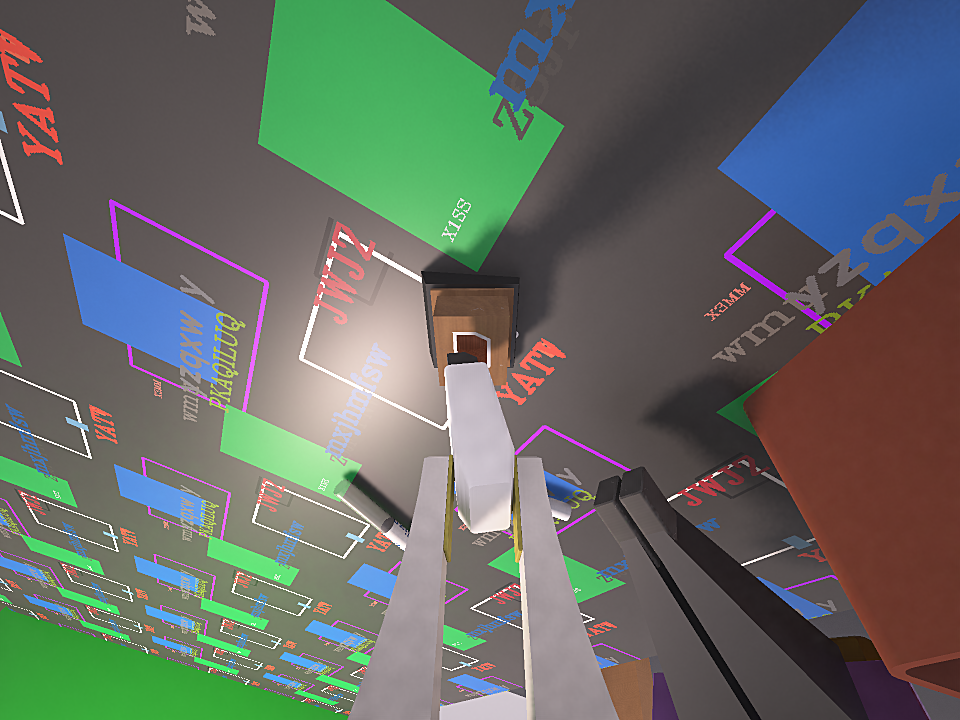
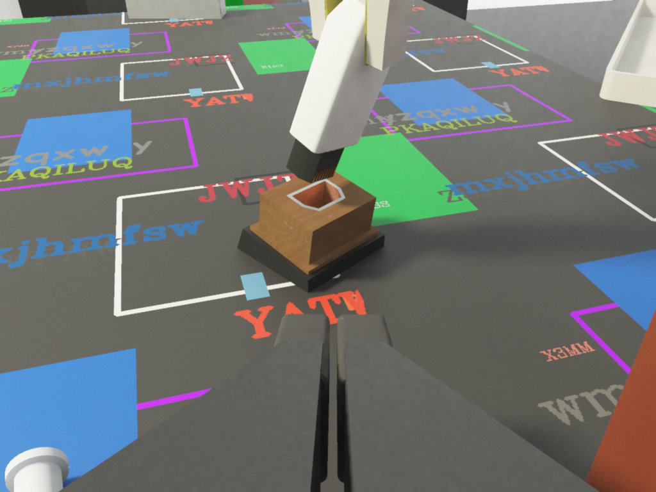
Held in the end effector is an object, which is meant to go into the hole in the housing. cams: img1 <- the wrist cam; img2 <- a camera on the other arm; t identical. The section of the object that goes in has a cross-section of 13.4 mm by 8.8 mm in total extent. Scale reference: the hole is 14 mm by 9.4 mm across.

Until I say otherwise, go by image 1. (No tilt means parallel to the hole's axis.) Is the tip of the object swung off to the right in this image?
No.

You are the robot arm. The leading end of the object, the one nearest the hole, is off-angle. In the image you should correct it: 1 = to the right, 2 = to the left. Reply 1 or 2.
1

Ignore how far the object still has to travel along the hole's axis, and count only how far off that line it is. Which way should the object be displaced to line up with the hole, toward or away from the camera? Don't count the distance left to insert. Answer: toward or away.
toward

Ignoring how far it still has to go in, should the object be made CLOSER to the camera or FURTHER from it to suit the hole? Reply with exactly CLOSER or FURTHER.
CLOSER

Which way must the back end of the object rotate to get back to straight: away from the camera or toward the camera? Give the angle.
Away from the camera, 9°

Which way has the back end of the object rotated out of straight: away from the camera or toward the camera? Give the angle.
Toward the camera, 9°

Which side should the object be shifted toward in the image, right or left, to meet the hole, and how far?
Right, 2.7 mm

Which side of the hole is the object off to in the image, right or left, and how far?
Left, 2.7 mm
